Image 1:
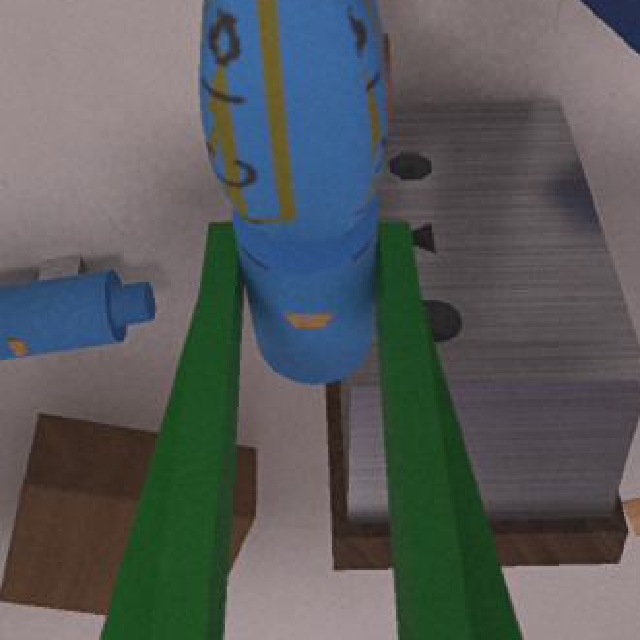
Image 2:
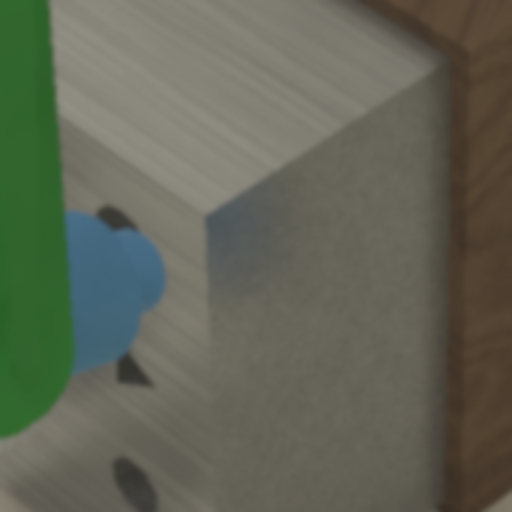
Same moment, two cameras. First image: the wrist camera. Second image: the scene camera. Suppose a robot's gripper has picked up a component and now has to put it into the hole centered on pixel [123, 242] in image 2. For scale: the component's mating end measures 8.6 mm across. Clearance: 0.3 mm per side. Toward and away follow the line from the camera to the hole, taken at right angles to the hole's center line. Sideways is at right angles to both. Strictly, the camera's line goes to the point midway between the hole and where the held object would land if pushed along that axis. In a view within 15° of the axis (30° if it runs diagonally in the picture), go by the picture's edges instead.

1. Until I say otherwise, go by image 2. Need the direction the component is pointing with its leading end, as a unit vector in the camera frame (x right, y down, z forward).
[0.73, -0.16, 0.67]
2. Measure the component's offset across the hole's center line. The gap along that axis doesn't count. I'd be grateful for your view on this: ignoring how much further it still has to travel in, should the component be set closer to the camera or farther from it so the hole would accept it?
farther
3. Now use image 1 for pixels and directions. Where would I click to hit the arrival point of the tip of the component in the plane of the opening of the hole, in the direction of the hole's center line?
[316, 413]
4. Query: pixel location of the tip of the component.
[316, 349]
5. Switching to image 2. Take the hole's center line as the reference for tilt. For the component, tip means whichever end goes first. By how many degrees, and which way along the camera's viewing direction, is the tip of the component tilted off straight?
15° away from the camera
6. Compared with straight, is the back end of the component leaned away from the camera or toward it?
Toward the camera
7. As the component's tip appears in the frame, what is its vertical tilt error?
Tip tilted down
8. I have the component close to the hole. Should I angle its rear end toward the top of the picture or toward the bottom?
Bottom
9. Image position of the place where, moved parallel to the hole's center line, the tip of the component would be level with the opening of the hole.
[238, 204]
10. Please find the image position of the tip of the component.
[136, 269]
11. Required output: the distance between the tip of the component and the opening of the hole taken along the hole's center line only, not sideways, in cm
1.42
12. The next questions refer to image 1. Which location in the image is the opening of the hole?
[432, 320]
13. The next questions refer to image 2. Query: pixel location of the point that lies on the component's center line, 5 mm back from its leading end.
[102, 281]
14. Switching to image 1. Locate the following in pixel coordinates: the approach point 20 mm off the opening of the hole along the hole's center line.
[440, 228]
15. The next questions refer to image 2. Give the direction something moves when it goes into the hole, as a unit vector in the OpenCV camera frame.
[0.77, -0.41, 0.49]
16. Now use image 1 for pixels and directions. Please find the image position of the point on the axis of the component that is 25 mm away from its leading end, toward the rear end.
[309, 268]
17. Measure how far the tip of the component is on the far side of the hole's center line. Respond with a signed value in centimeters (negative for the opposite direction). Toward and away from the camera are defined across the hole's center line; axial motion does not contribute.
-1.92
